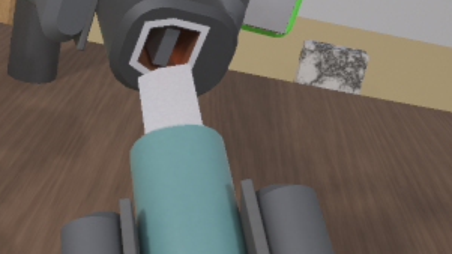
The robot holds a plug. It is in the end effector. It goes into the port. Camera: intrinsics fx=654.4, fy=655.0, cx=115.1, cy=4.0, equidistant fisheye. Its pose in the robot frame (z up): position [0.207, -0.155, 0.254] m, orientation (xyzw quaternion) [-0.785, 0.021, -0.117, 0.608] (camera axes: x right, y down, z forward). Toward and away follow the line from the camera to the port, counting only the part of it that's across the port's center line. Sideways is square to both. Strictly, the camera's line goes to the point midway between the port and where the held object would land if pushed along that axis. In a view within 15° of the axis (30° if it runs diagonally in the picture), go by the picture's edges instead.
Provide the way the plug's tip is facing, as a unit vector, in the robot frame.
[0.02, 0.90, 0.43]

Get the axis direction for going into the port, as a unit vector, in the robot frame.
[0.00, 0.98, 0.19]

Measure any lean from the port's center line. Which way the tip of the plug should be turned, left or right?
It should be turned to the left.

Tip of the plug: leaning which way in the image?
Right

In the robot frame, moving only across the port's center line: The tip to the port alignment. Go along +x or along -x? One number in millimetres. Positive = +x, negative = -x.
2.1

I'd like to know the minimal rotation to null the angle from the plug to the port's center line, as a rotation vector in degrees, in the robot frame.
[-15, 0, 1]

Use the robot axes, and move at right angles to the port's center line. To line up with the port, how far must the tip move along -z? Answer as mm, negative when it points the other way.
-0.8

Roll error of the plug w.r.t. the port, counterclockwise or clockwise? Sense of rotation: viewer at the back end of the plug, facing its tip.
counterclockwise

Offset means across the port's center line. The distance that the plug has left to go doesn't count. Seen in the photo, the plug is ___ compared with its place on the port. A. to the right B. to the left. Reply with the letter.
B

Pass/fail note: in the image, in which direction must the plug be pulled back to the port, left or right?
Right

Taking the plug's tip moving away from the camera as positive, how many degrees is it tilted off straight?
-12°
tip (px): (165, 85)
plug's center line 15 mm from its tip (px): (180, 172)
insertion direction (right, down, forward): [-0.14, -0.44, 0.89]
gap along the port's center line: 9.1 mm
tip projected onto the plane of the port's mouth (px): (153, 53)
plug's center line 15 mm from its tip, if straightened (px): (190, 151)
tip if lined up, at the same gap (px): (181, 82)
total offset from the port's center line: 2.3 mm
